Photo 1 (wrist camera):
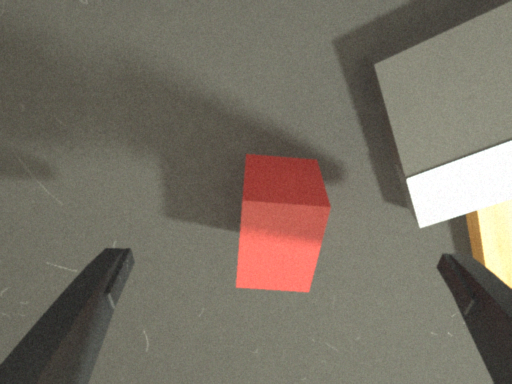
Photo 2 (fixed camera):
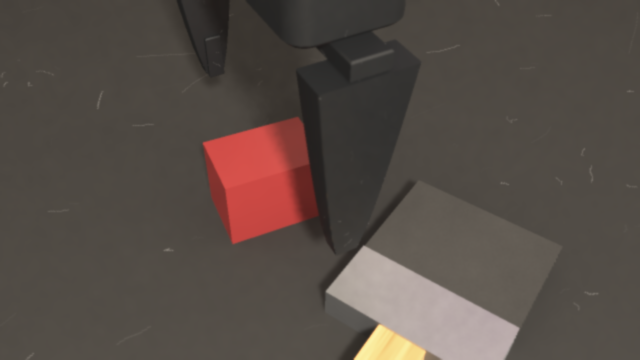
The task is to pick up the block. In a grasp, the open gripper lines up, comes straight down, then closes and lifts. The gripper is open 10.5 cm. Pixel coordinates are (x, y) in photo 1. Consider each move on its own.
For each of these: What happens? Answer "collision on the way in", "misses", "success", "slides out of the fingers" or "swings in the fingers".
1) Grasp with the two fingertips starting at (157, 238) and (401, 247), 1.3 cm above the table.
success
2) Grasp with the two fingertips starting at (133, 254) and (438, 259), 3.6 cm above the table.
misses
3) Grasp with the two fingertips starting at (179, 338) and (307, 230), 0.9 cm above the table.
collision on the way in
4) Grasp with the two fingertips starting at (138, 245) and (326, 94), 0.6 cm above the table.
slides out of the fingers
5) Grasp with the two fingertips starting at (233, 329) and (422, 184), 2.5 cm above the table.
slides out of the fingers
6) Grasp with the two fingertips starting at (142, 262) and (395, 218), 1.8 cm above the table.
success
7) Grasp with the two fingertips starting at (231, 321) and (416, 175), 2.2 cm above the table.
slides out of the fingers
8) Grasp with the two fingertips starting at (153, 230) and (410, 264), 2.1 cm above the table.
success
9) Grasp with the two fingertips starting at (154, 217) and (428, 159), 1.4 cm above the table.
success
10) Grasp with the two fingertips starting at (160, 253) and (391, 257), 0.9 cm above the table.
success
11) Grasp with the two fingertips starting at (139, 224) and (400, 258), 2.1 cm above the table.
success
